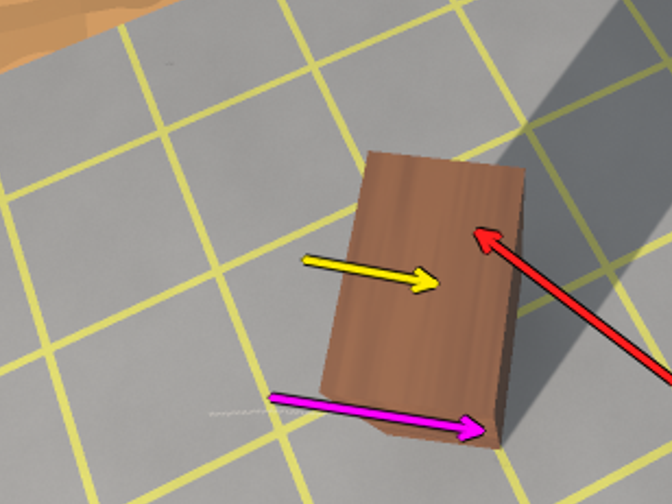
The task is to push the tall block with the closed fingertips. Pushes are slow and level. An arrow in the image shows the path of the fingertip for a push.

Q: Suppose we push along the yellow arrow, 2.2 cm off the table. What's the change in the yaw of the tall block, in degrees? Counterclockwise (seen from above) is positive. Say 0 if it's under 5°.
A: -28
